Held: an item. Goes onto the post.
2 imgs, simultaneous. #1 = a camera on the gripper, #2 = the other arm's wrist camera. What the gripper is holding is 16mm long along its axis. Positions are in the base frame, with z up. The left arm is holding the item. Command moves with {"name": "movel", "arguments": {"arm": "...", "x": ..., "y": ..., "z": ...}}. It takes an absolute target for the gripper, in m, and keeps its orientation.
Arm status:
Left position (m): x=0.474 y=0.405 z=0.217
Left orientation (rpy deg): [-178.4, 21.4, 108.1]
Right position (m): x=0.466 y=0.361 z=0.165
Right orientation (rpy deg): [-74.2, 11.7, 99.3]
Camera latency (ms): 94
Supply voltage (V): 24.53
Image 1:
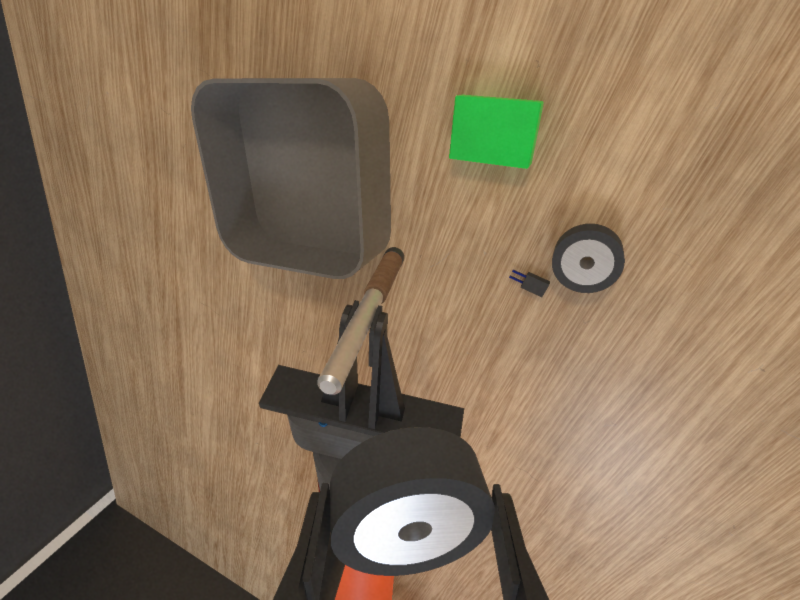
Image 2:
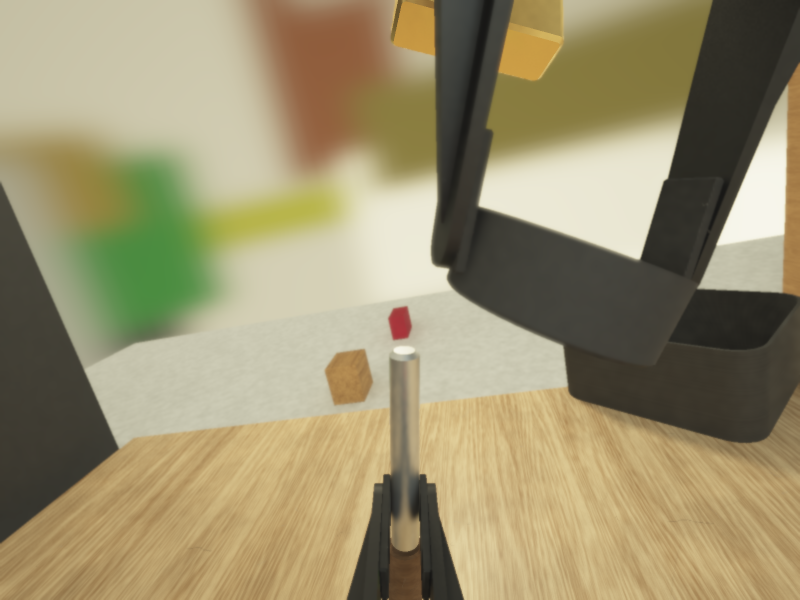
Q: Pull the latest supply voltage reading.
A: 24.53 V
